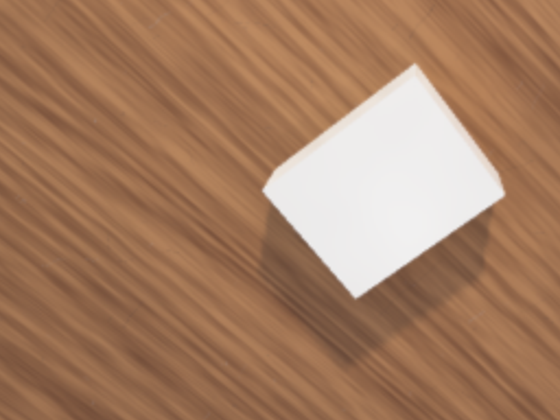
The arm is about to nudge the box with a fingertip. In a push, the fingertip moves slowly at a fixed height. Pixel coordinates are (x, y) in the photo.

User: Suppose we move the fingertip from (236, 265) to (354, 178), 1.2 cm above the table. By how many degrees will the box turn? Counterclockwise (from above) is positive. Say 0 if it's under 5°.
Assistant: -12
